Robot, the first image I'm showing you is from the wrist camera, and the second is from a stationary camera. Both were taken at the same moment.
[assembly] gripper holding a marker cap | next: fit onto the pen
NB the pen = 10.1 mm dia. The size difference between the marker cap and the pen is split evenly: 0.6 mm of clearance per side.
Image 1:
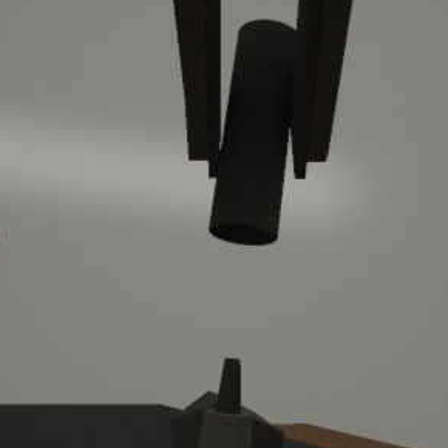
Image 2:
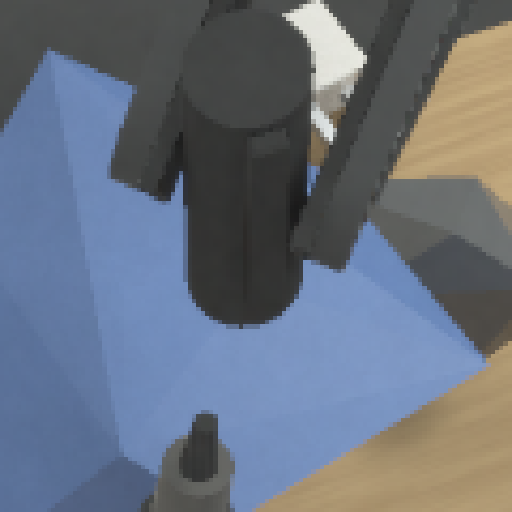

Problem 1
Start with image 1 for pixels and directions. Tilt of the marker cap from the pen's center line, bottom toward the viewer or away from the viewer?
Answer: Toward

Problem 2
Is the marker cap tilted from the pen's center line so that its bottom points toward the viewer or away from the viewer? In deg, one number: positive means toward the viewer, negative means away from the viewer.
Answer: 10

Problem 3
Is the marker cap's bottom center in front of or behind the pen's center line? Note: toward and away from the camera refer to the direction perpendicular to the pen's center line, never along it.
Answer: In front

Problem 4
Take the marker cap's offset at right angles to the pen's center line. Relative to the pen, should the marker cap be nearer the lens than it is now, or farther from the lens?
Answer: Farther

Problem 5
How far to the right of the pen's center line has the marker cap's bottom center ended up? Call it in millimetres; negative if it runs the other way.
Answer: -0.1

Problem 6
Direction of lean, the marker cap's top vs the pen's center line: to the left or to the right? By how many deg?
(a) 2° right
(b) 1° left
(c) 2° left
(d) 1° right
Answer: a

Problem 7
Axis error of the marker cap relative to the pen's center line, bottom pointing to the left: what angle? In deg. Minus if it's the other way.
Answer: 2

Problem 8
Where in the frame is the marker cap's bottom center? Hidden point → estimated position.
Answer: x=242, y=235

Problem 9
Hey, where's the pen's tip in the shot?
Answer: x=232, y=358

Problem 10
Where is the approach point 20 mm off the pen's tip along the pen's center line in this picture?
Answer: x=241, y=254

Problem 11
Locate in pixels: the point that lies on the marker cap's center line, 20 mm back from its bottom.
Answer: x=255, y=141

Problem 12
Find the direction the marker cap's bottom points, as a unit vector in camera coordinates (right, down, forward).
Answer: [-0.13, 0.91, -0.39]

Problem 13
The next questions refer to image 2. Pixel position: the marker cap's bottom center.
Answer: x=244, y=275

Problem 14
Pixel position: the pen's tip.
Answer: x=206, y=422

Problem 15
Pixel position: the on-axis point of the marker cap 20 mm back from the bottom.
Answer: x=245, y=190

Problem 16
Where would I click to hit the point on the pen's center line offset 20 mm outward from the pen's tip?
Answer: x=223, y=327

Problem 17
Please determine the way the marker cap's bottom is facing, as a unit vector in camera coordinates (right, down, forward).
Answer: [0.11, 0.25, 0.96]

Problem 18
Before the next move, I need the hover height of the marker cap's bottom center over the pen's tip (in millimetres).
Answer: 23.2

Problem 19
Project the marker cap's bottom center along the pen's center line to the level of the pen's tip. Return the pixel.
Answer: x=223, y=387

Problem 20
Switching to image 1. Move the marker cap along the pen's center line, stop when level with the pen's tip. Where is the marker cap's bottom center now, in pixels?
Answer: x=231, y=360
